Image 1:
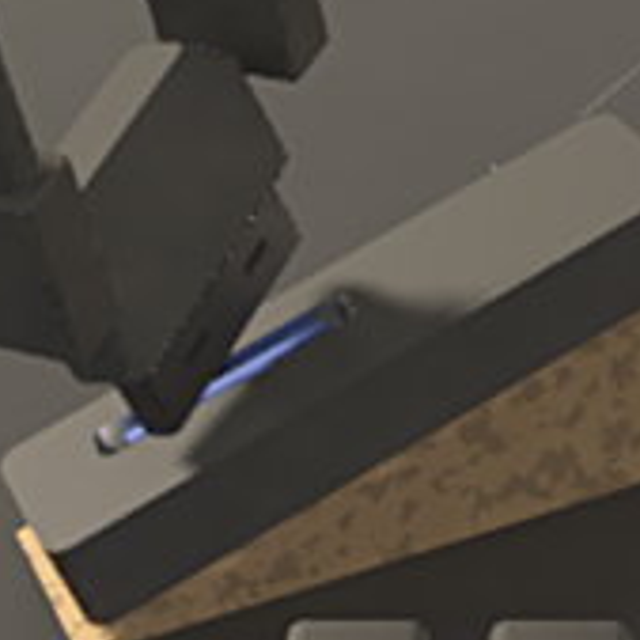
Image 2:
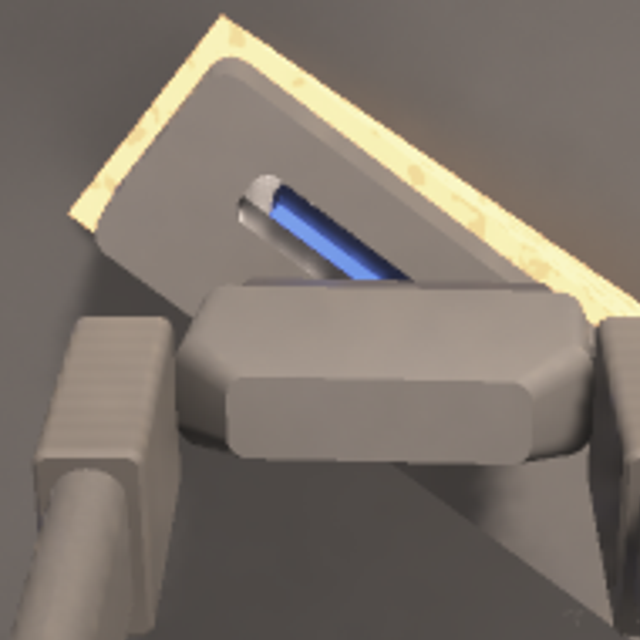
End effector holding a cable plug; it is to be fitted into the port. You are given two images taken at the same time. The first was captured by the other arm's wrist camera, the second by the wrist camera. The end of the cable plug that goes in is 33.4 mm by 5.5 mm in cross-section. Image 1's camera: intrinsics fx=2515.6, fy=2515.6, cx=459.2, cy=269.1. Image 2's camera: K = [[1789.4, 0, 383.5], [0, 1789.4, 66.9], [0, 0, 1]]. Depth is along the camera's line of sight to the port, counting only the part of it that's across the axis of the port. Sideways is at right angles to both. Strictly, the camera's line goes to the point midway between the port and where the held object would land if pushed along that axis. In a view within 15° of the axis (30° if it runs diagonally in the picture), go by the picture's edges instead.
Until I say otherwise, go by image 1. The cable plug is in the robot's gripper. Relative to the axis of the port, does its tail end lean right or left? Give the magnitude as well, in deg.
Left, 3 deg
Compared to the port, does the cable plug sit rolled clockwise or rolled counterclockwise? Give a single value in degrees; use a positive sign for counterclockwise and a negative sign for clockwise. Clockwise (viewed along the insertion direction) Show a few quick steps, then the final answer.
Across its leading end, its midline runs from (159, 438) to (289, 233)
Matched to the port, that would run from (104, 410) to (346, 255)
So it's rolled about 38° counterclockwise
Final answer: 38
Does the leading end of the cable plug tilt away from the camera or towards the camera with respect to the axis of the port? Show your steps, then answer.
Leading end at (226, 332)
30 mm back along its center line: (110, 140)
If it were straight, that would be at (118, 125)
The difference has a component of 8.4 px towards the camera
At about 4.05 px/mm, that's 8.4 / 4.05 = 2.1 mm
Its tail end leans asin(2.1 / 30) = 4° that way, so its leading end points away from the camera
Final answer: Away
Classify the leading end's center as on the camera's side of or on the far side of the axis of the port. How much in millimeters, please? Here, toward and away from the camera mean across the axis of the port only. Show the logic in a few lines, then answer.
Image 1: leading end at (226, 332), port at (223, 374)
Image 2: leading end at (398, 304), port at (372, 285)
Let g be the gap along the axis, d the offset away from image 1's camera, and s the offset to the right in image 1
s ≈ 2.6 mm
In image 1 it looks 4.2 mm out along the axis: 0.85 g + 0.53 d = 4.2
In image 2 it looks 2.2 mm out along the axis: 0.29 g - 0.67 d + 0.69 s = 2.2
Solving: g = 4.2 mm, d = 1.2 mm
Final answer: Far side, 1.2 mm
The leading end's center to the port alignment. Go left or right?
Left
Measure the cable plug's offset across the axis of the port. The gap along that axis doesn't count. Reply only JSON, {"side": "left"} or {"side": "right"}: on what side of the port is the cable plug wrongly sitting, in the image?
{"side": "right"}
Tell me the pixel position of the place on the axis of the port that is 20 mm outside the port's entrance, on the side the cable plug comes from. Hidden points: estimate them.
(153, 241)
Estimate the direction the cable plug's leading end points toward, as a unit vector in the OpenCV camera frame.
[0.37, 0.71, 0.60]
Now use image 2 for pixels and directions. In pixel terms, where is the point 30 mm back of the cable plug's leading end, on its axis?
(380, 410)
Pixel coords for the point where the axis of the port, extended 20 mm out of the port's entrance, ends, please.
(375, 344)
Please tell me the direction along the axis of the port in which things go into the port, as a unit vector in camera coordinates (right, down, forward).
[-0.02, -0.17, 0.99]
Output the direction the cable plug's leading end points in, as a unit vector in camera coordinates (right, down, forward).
[0.06, -0.19, 0.98]
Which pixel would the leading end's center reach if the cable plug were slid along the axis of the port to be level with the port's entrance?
(396, 292)
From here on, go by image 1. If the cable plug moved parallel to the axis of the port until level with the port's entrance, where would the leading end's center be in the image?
(240, 359)
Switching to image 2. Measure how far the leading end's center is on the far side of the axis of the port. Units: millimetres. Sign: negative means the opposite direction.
1.1
